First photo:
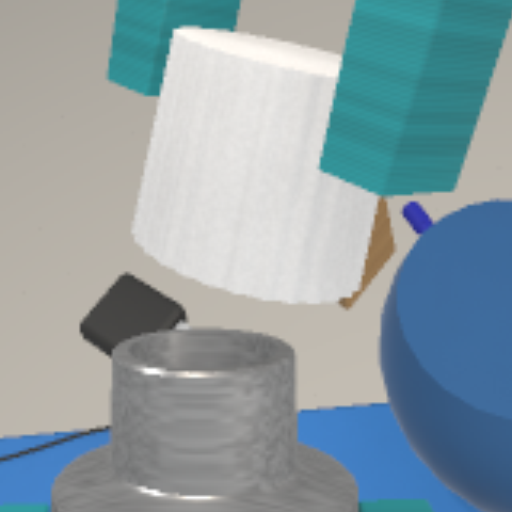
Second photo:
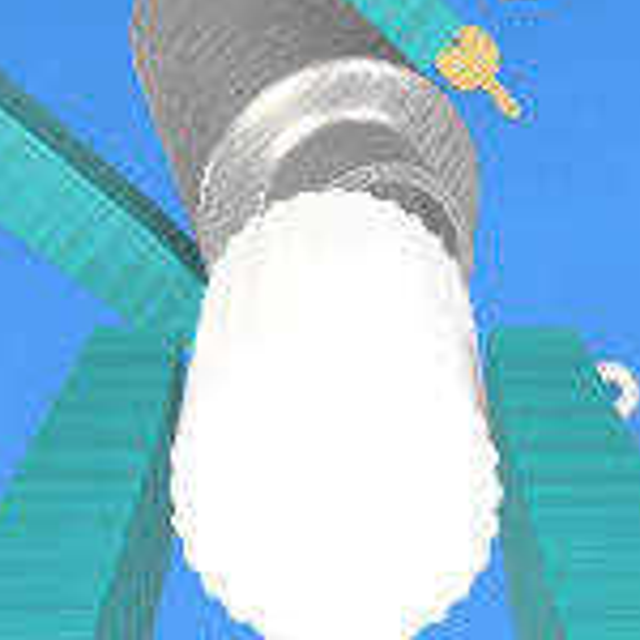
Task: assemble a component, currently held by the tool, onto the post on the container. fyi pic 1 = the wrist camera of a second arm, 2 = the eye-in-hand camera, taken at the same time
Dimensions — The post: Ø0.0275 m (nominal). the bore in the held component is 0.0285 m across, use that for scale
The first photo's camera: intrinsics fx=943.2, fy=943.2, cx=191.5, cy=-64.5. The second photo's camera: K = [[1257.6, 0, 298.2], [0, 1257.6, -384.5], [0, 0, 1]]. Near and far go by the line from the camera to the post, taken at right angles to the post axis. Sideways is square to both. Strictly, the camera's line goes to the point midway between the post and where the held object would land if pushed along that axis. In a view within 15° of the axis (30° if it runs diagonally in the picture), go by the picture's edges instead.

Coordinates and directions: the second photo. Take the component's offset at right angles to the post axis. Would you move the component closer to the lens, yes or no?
No
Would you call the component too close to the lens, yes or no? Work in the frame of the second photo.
Yes
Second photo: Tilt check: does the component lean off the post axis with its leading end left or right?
Right
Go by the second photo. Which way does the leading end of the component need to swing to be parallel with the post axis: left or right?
Left
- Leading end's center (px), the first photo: (245, 252)
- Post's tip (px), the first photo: (203, 348)
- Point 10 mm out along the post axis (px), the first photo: (202, 278)
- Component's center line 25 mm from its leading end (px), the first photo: (281, 82)
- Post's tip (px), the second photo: (381, 265)
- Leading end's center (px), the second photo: (336, 321)
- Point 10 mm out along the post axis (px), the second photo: (405, 302)
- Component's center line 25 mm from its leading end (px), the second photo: (334, 461)
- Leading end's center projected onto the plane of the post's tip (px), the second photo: (306, 262)
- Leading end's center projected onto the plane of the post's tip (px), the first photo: (247, 363)
